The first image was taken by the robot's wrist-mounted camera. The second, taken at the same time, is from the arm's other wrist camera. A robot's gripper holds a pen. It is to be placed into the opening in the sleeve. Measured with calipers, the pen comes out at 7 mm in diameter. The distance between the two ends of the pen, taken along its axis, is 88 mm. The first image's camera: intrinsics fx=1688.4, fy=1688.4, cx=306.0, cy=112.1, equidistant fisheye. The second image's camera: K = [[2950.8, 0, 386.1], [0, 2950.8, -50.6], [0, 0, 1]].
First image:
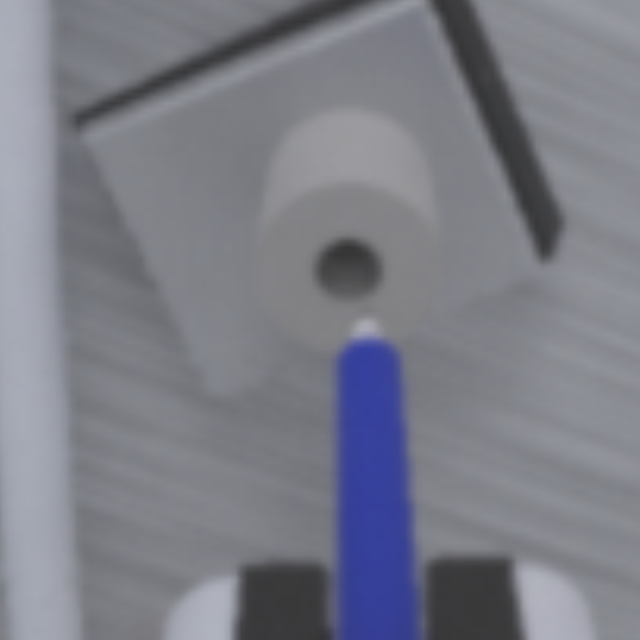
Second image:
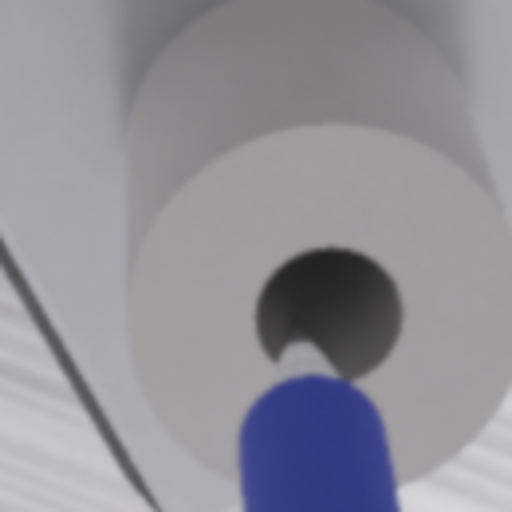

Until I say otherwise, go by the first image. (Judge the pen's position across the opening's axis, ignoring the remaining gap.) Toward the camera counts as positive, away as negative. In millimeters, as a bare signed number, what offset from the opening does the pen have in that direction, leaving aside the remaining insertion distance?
-2.1
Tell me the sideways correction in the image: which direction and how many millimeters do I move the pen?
Left, 2.0 mm
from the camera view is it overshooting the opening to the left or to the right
to the right
